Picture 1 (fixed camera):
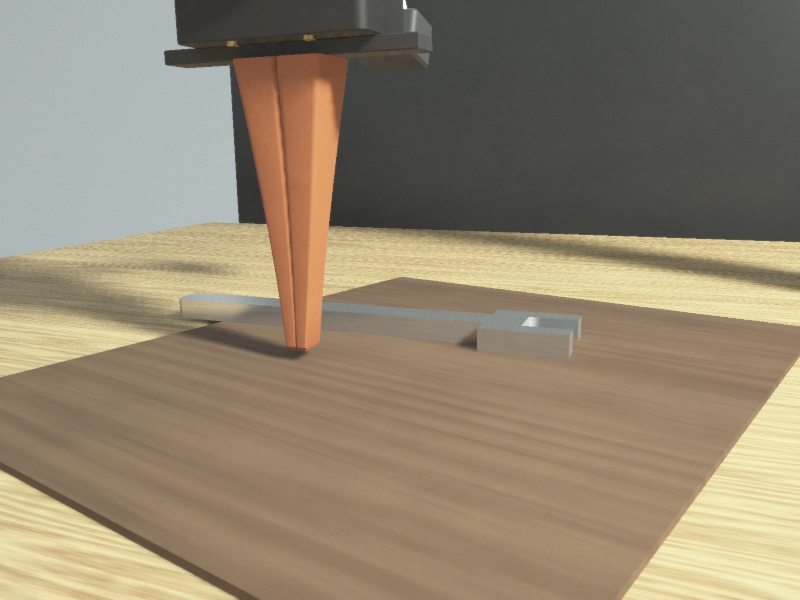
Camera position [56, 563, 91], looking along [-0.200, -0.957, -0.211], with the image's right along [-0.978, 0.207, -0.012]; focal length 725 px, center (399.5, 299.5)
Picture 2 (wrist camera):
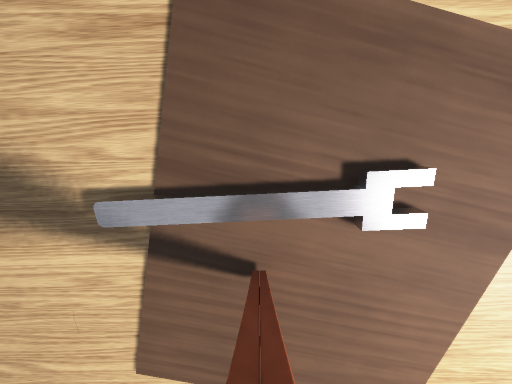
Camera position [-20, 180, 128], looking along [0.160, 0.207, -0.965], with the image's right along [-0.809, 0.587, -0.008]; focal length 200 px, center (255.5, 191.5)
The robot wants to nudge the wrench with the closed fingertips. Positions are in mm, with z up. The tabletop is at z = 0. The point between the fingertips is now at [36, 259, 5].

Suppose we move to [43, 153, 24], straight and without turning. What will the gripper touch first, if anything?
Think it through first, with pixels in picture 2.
Path of the gripper's tip: [259, 276] to [130, 167]
Height above the table: 5 mm to 24 mm
Nothing is in the way.
Answer: Nothing

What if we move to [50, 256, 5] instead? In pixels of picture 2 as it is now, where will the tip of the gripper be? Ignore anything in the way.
[240, 282]

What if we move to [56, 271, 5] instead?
[246, 301]

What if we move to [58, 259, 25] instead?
[231, 315]
